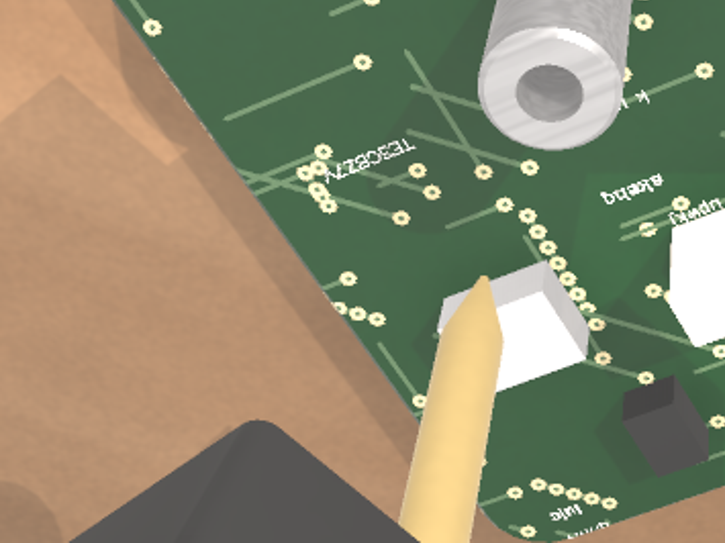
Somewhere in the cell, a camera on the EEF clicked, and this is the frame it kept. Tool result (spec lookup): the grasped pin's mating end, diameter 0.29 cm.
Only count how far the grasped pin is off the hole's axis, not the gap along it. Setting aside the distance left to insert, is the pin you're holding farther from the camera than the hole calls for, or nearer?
Farther
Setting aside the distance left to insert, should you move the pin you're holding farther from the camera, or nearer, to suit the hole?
Nearer
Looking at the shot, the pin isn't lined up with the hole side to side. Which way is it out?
Left
